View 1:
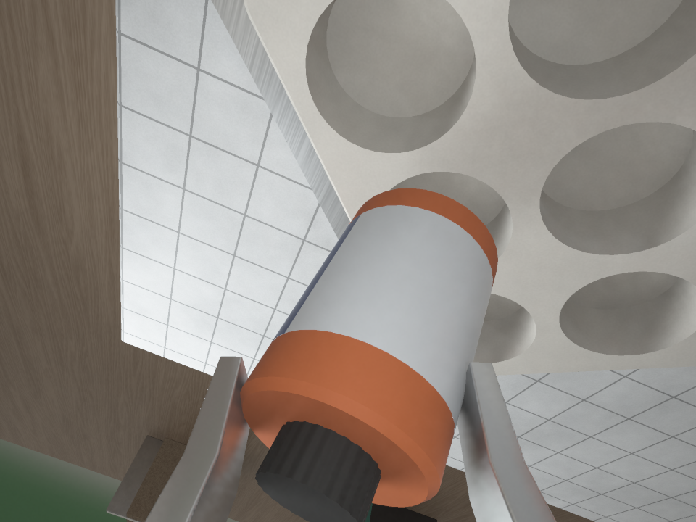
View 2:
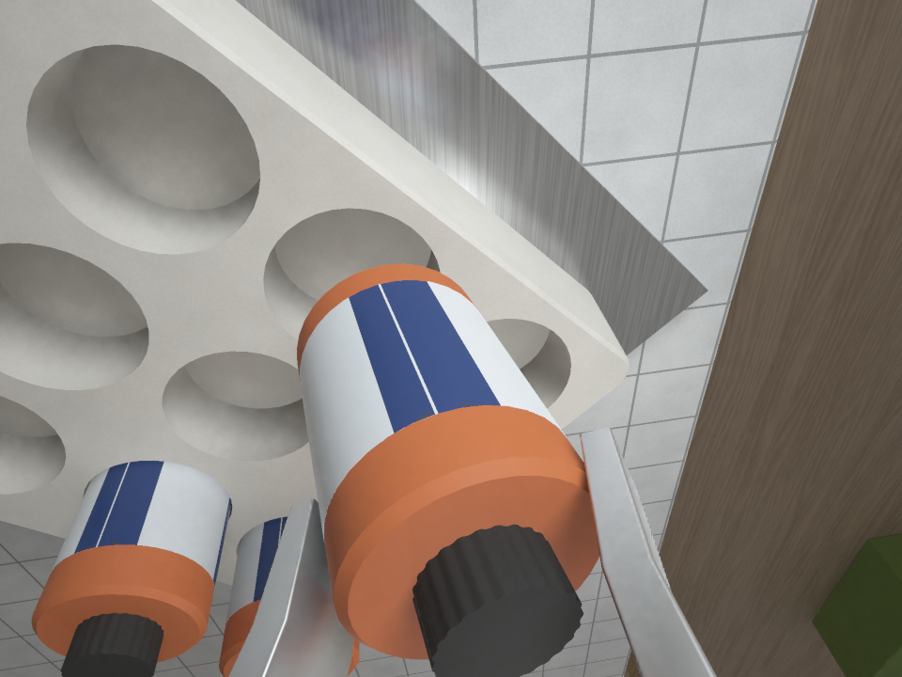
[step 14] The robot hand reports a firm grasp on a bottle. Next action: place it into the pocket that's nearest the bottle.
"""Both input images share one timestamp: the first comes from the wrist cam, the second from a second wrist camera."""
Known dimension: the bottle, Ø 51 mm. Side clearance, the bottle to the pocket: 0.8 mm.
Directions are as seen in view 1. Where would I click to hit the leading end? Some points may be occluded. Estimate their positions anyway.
[421, 248]

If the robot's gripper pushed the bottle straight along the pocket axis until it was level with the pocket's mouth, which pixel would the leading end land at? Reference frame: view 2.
[386, 300]

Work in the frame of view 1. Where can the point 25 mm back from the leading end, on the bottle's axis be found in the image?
[399, 299]

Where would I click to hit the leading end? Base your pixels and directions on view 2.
[390, 345]

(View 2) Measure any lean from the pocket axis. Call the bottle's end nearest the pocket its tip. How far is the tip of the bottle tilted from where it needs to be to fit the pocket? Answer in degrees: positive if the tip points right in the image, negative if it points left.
-10°

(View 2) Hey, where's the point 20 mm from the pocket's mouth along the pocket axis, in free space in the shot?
[354, 329]

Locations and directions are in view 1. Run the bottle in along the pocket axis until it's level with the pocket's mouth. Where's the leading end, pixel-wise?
[427, 210]

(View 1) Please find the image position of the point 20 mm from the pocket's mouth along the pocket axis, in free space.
[437, 265]

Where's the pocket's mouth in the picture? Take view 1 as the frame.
[440, 230]

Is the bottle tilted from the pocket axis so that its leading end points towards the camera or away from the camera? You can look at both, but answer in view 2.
Away

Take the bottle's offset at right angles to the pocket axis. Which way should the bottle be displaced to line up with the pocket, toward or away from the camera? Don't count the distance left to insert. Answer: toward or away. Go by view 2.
toward

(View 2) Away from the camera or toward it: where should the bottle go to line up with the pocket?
Toward it

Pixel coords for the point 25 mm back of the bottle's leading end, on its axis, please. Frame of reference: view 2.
[412, 399]

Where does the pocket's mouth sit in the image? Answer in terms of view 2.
[354, 289]

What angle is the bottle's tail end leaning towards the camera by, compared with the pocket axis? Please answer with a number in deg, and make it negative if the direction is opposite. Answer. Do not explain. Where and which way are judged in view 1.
0
